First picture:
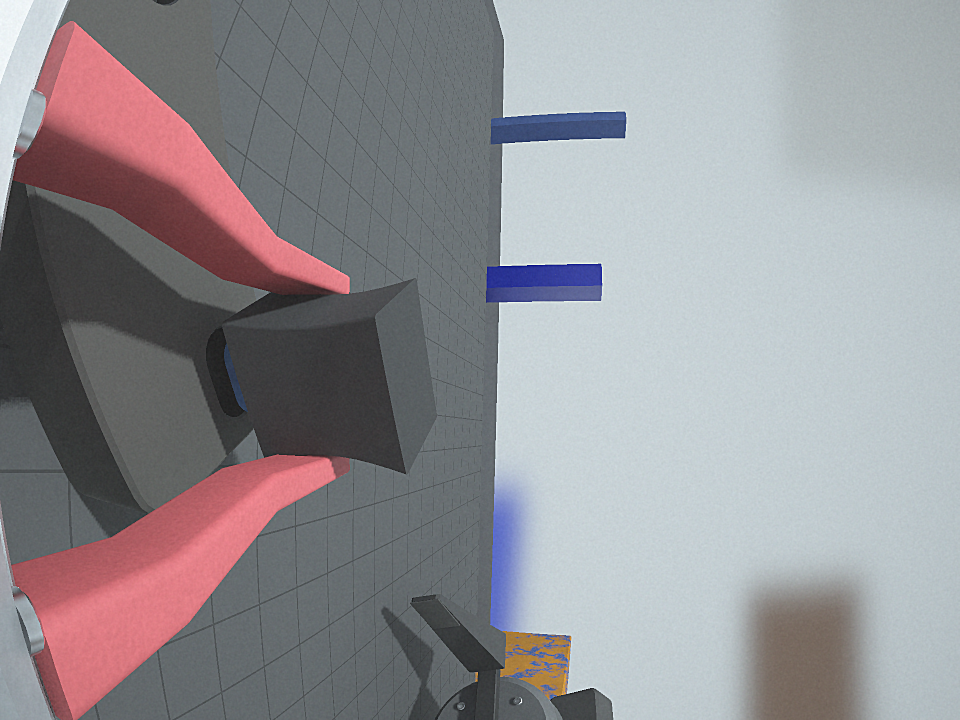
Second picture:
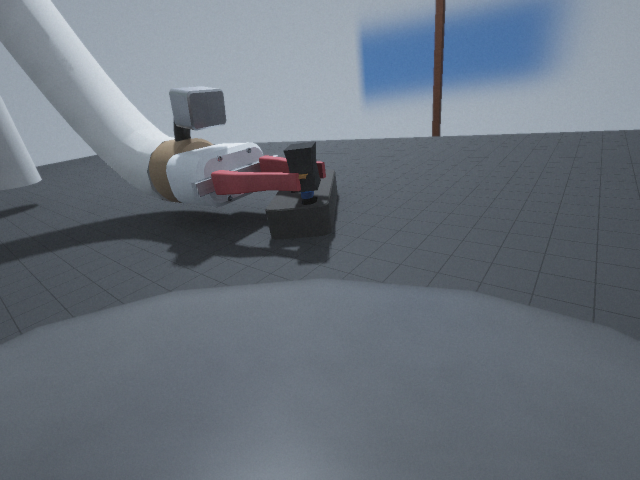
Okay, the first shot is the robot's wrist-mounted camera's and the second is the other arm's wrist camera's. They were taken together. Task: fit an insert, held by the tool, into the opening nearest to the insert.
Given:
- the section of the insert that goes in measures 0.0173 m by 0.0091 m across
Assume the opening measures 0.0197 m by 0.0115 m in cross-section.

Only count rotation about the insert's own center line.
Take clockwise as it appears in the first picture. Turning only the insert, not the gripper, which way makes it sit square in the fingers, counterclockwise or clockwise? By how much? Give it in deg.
Clockwise, 27°
